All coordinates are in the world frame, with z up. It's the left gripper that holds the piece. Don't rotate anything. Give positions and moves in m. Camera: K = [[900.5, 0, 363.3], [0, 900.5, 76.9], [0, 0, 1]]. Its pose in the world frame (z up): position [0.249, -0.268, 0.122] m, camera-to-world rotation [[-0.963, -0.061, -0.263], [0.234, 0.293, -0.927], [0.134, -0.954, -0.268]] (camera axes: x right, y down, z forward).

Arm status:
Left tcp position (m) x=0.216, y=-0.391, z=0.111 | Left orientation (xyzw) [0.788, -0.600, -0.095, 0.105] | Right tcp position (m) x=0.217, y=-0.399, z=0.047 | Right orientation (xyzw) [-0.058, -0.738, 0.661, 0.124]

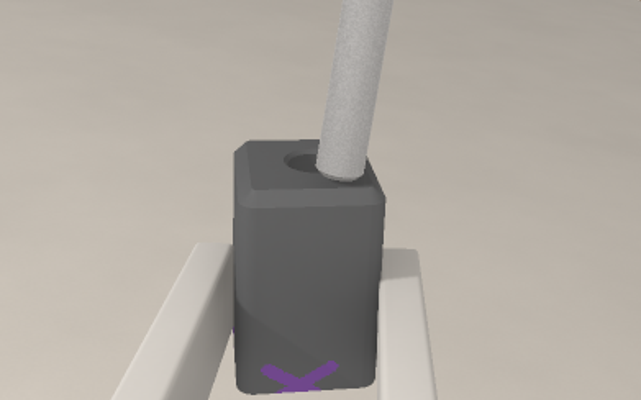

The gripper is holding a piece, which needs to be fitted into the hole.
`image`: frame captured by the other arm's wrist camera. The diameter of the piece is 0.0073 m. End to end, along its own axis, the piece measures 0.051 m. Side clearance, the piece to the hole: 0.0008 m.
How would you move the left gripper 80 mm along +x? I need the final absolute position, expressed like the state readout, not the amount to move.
x=0.296, y=-0.391, z=0.111

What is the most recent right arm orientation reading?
[-0.058, -0.738, 0.661, 0.124]
